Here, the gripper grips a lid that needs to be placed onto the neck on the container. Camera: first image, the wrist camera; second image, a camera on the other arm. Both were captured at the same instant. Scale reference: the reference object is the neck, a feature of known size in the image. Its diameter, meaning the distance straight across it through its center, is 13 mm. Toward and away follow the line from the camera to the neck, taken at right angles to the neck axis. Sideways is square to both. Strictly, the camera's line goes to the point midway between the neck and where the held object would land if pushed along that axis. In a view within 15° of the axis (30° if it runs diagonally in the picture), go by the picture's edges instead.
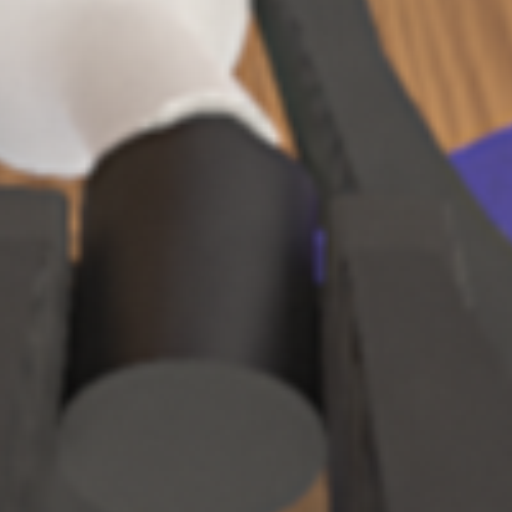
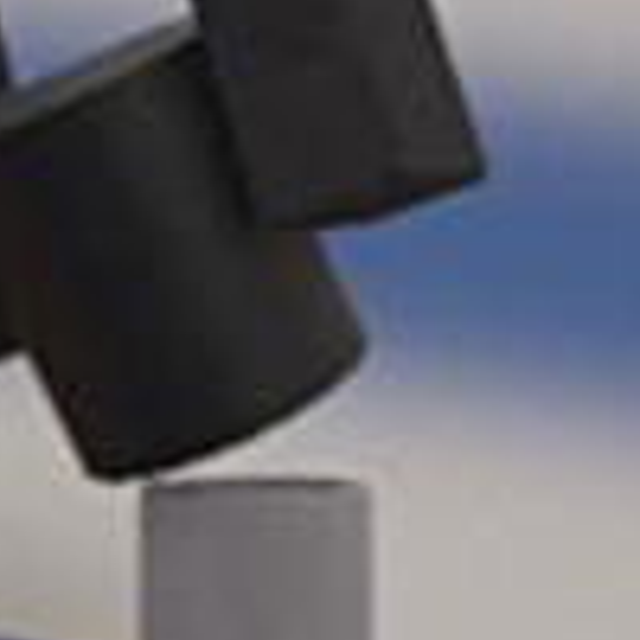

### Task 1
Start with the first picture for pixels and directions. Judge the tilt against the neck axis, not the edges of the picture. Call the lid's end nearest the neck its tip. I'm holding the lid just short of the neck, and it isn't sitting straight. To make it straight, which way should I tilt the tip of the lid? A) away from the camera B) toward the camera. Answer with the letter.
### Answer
A
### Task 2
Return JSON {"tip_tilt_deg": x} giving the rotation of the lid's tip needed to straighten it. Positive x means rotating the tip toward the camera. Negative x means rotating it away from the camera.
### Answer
{"tip_tilt_deg": -9}
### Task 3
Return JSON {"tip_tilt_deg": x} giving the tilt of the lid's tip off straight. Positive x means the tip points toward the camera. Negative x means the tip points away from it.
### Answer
{"tip_tilt_deg": 9}
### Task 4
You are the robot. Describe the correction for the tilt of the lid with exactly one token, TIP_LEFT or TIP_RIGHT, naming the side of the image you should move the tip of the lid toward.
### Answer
TIP_LEFT
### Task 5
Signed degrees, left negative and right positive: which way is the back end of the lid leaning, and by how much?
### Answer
-27°
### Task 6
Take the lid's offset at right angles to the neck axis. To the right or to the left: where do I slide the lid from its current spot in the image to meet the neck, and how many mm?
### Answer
To the right, 1.4 mm
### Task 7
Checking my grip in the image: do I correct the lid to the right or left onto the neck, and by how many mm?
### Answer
Right, 1.4 mm
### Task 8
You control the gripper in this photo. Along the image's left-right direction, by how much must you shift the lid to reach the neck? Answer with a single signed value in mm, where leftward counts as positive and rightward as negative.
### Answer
-1.4 mm
